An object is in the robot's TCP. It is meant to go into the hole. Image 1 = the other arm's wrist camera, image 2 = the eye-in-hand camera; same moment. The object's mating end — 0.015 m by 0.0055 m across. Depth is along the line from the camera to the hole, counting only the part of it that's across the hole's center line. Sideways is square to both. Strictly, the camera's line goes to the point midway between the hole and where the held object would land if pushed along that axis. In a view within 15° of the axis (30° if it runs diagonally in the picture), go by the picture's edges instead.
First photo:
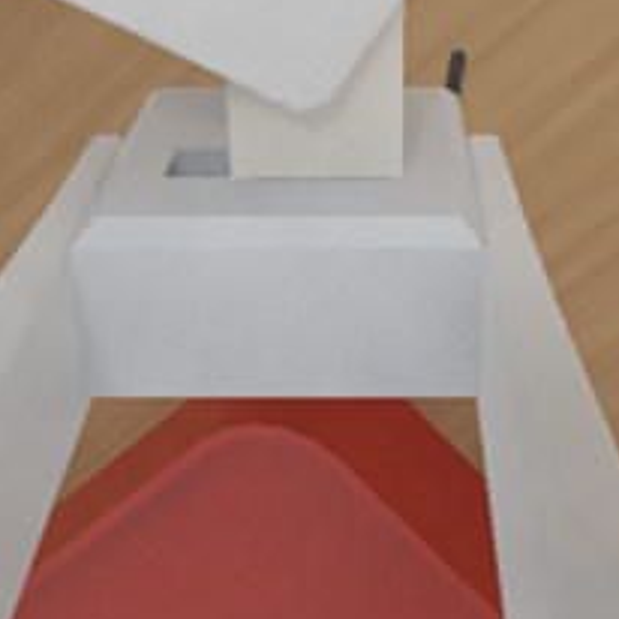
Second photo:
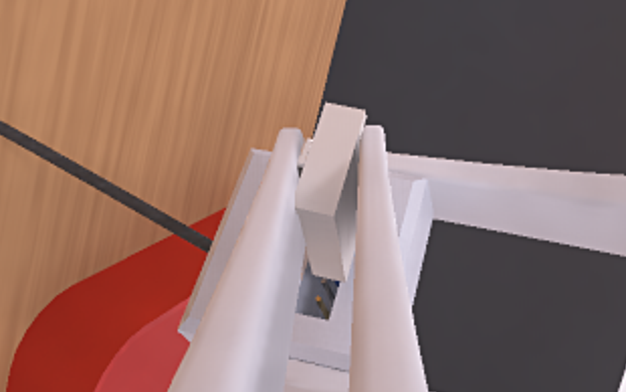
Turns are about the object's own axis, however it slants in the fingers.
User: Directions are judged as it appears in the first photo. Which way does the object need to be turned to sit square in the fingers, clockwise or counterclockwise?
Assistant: Counterclockwise
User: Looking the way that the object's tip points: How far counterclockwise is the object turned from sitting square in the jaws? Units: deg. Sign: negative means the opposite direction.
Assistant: -15.5
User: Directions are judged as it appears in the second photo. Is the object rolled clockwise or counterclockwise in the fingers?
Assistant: Clockwise
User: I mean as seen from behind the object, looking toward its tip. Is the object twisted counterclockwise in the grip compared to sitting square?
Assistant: No
